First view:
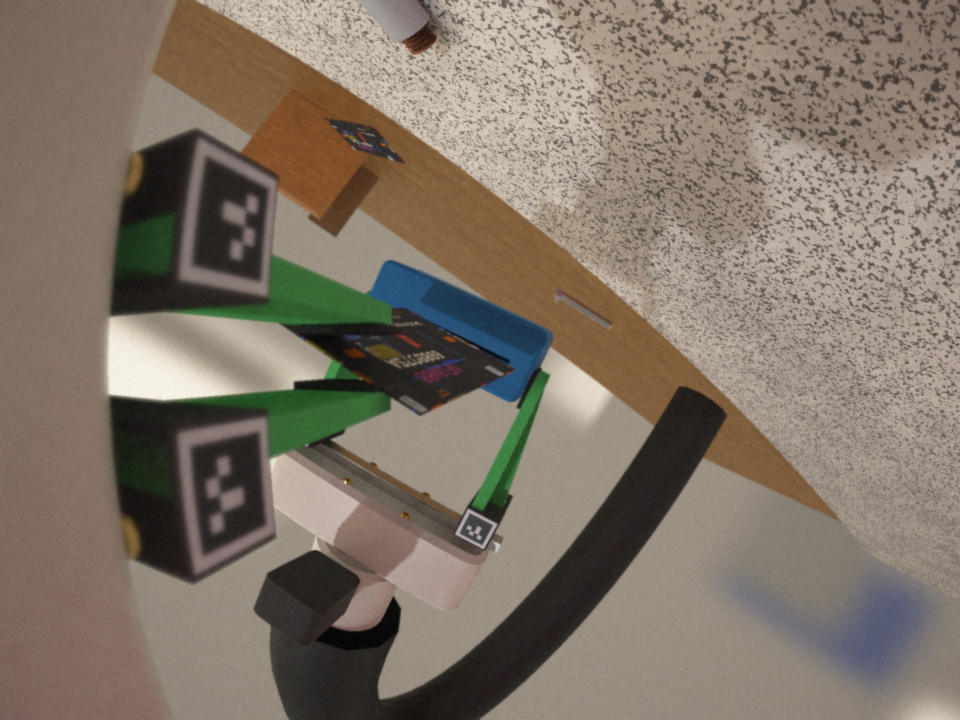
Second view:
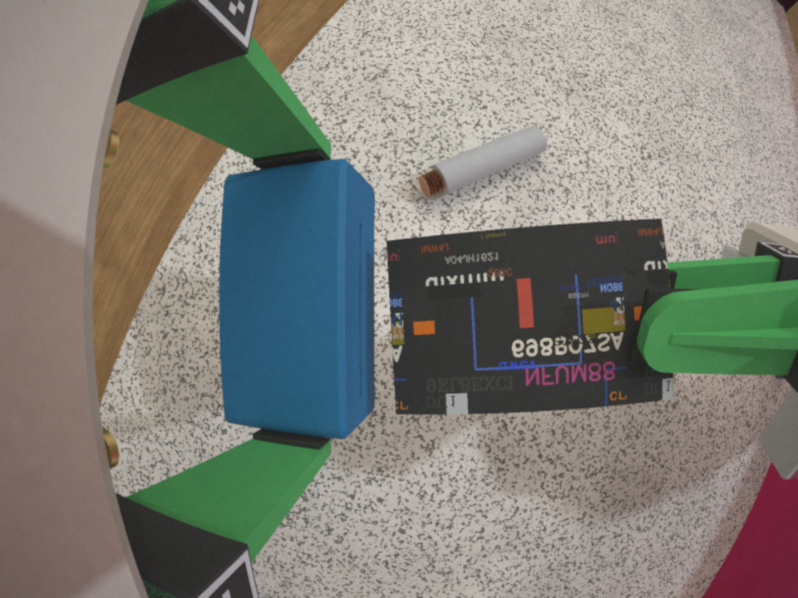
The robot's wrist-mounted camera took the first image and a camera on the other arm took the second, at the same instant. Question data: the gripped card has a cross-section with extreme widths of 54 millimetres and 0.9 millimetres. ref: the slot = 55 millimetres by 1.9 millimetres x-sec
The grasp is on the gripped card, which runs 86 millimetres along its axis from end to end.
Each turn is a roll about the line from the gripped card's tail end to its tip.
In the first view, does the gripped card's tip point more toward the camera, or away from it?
Away

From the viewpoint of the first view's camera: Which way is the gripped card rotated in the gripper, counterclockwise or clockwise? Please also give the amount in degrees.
28.1° clockwise
